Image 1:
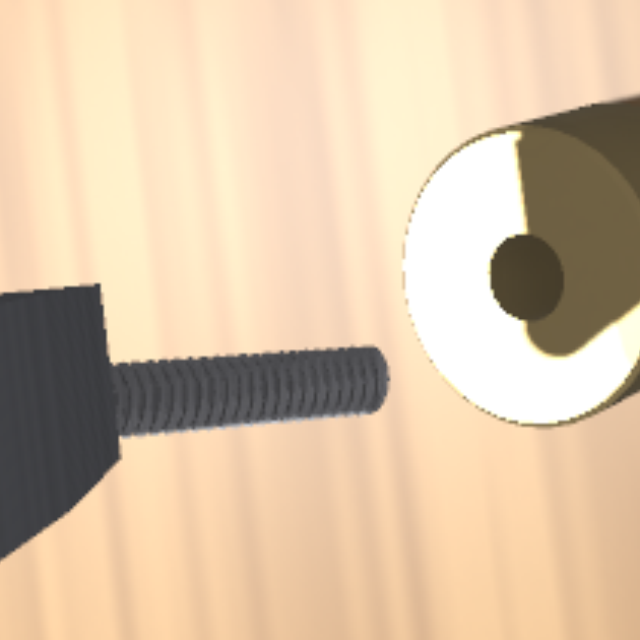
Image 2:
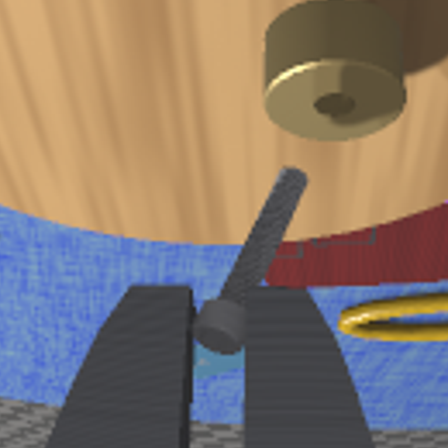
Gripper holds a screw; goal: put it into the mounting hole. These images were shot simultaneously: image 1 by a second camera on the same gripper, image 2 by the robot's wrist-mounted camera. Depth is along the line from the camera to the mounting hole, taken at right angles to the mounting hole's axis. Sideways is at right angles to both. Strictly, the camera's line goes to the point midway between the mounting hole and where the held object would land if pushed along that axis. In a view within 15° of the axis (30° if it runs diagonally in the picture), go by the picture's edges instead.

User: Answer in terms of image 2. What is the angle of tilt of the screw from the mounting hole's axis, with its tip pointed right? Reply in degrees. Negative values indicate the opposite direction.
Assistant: 18.2

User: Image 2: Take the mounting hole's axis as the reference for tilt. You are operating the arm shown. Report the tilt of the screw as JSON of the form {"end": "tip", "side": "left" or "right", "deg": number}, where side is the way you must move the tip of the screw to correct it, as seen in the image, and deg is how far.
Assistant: {"end": "tip", "side": "left", "deg": 18.2}

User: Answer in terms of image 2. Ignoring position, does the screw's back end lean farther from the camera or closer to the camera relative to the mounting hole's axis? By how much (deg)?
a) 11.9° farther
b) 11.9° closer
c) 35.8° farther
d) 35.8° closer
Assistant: b

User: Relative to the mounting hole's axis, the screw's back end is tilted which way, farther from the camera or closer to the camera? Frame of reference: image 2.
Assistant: Closer

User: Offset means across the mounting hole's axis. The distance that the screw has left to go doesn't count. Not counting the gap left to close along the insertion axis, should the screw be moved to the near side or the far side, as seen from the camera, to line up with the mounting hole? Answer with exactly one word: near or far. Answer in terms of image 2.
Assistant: near
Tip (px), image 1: (371, 379)
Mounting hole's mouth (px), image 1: (525, 277)
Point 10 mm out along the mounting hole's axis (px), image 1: (427, 315)
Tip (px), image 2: (294, 176)
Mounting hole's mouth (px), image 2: (335, 105)
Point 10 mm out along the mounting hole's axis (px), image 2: (337, 169)
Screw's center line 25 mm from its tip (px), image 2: (222, 326)
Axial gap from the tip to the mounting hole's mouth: 8.8 mm
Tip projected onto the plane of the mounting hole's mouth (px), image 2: (294, 120)
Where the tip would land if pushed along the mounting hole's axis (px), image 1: (461, 343)

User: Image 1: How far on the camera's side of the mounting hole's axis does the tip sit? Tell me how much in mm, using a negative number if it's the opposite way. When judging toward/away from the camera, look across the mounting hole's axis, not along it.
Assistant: -6.1

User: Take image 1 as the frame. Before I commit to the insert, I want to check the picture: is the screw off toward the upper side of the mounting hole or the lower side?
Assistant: It's off toward the lower side in the picture.

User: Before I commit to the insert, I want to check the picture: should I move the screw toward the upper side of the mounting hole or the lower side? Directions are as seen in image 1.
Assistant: Move it toward the upper side in the picture.

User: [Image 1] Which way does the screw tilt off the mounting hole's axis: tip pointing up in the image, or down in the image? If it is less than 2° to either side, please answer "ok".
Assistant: Down

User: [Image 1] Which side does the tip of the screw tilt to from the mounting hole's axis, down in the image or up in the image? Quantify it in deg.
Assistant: Down, 15.0°
